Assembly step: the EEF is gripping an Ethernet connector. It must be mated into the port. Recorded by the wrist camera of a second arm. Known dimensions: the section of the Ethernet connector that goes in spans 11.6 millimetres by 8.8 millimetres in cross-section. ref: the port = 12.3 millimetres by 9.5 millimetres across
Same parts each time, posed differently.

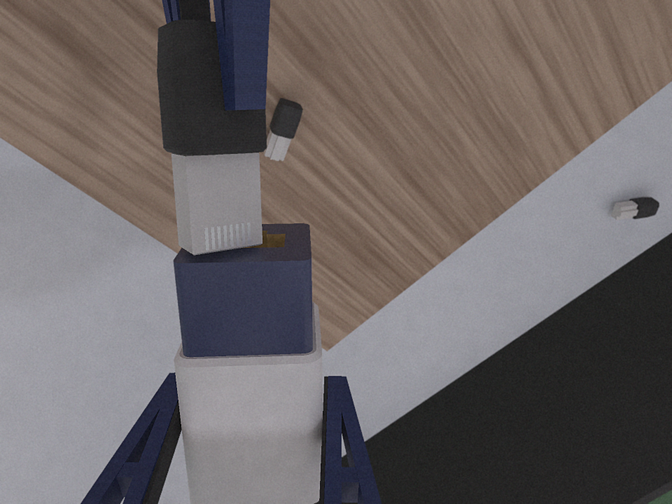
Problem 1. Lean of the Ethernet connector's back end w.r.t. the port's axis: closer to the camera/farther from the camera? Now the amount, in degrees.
farther, 4°

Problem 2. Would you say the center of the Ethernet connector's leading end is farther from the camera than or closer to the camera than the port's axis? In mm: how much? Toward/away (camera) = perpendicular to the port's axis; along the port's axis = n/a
closer, 3.5 mm

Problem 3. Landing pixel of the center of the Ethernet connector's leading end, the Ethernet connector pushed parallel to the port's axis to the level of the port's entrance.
(221, 249)

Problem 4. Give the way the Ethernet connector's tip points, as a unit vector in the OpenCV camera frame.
[0.00, 0.97, 0.25]

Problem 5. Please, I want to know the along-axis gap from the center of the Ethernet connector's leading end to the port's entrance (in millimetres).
0.6 mm

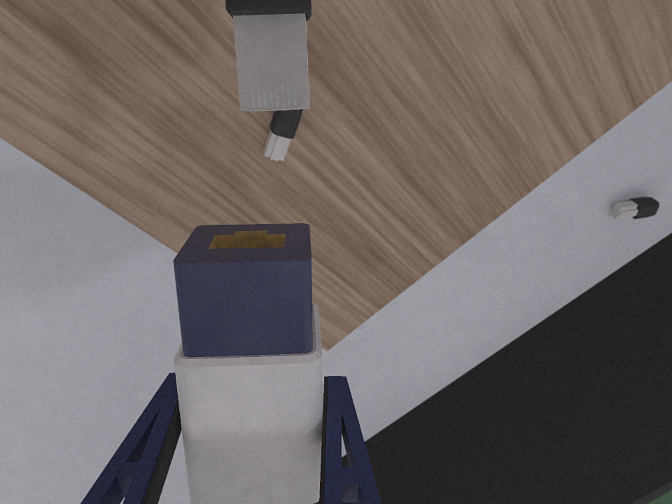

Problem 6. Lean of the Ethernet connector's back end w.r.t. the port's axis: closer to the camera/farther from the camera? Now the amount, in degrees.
farther, 5°

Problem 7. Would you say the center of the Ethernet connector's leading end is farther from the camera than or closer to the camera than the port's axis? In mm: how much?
farther, 8.6 mm

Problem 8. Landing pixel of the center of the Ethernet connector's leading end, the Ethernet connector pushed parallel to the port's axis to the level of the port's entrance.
(280, 225)

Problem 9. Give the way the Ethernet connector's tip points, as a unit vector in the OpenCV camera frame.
[0.04, 0.97, 0.24]

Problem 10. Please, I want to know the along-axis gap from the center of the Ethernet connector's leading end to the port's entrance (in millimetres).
20.9 mm

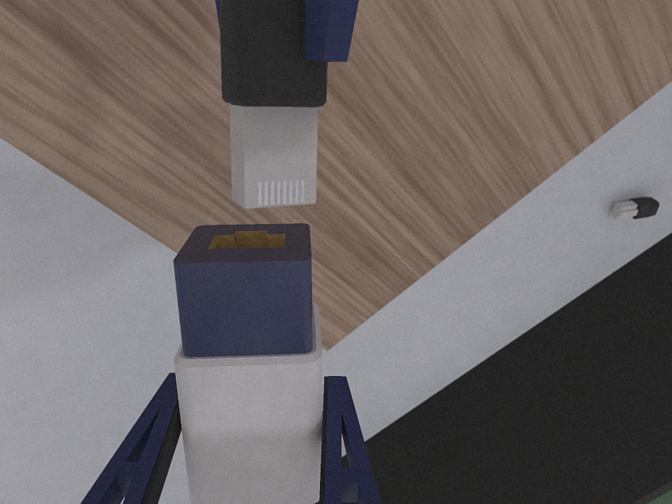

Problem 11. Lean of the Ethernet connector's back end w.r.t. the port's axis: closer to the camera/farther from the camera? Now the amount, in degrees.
farther, 1°

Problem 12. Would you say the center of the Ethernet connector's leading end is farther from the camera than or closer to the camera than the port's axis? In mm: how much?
closer, 4.1 mm

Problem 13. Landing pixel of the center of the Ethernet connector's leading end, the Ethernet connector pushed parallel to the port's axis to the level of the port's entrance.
(275, 247)

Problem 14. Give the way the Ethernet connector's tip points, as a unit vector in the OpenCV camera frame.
[-0.03, 0.95, 0.30]

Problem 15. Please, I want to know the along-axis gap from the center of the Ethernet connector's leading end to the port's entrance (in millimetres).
7.6 mm

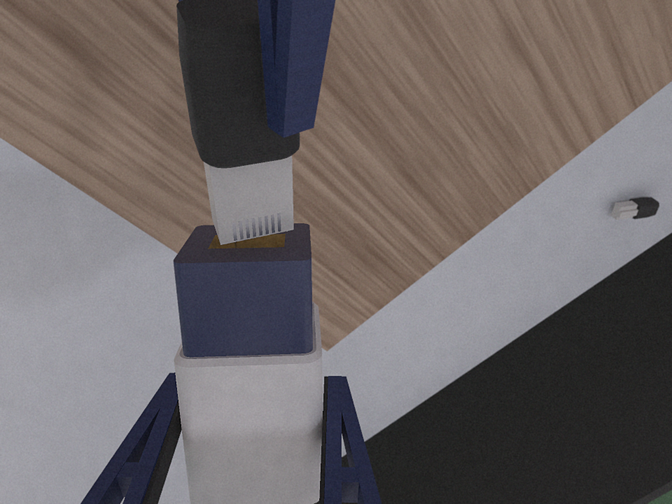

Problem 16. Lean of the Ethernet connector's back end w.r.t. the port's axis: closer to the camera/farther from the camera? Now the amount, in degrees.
closer, 22°

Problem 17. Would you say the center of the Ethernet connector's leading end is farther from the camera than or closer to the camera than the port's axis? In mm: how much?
closer, 4.1 mm

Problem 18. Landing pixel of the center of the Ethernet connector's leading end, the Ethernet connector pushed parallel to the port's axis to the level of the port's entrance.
(254, 248)

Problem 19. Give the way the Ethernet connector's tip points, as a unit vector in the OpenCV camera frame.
[-0.03, 0.76, 0.64]

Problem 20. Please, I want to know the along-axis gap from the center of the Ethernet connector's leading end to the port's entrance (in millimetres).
3.8 mm

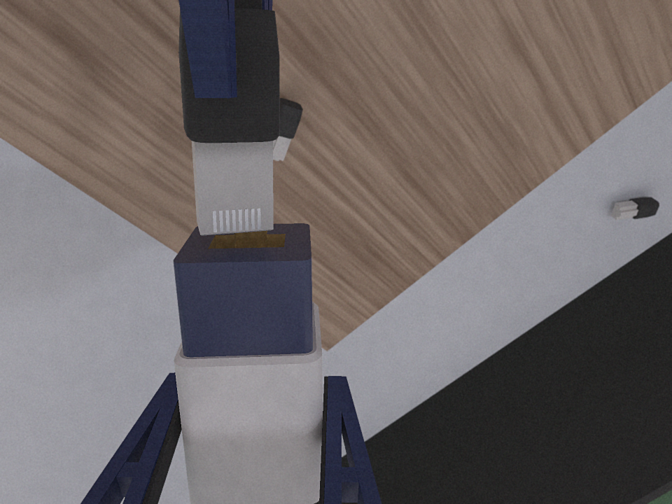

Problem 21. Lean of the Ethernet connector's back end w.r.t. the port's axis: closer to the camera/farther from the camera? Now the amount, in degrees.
closer, 4°

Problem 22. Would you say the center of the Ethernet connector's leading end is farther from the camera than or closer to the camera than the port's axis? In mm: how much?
closer, 1.0 mm

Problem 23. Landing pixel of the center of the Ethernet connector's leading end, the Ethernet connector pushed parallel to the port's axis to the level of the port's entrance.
(235, 243)

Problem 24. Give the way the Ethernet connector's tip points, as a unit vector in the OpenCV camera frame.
[-0.04, 0.93, 0.37]

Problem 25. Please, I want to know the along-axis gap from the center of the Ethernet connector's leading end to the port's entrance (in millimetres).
2.9 mm

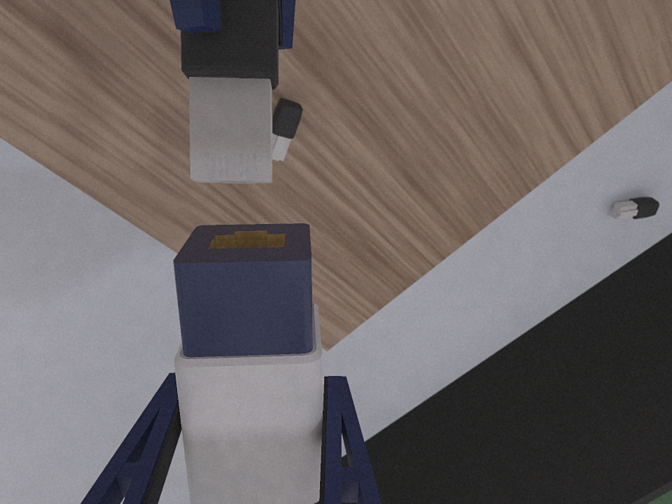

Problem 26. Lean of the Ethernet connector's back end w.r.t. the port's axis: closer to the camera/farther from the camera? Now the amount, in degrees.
farther, 14°

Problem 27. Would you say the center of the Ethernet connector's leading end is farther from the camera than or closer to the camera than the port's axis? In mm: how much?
closer, 4.9 mm

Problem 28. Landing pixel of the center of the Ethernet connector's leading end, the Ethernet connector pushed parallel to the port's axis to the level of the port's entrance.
(237, 251)

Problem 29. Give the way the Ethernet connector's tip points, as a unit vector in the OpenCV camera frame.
[0.00, 1.00, 0.07]

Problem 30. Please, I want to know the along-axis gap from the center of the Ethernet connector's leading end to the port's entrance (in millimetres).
11.2 mm

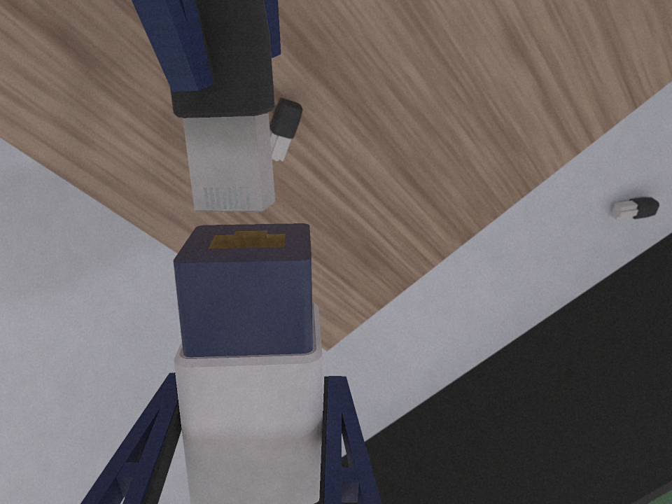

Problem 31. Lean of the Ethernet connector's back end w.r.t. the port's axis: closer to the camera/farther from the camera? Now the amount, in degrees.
farther, 1°

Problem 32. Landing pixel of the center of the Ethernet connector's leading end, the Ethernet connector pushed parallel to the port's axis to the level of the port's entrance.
(238, 241)

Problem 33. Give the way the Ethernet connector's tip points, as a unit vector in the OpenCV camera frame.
[0.04, 0.95, 0.31]

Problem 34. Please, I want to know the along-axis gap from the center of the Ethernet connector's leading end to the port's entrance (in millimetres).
5.9 mm
